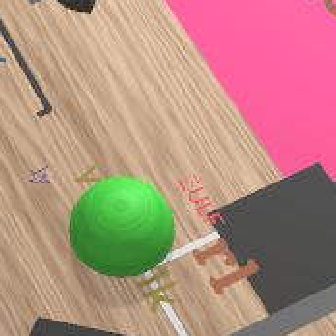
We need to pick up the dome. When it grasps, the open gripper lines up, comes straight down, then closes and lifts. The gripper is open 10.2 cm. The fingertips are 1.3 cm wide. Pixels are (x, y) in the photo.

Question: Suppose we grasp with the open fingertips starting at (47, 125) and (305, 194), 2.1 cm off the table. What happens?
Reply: The fingers miss it, and close on air.
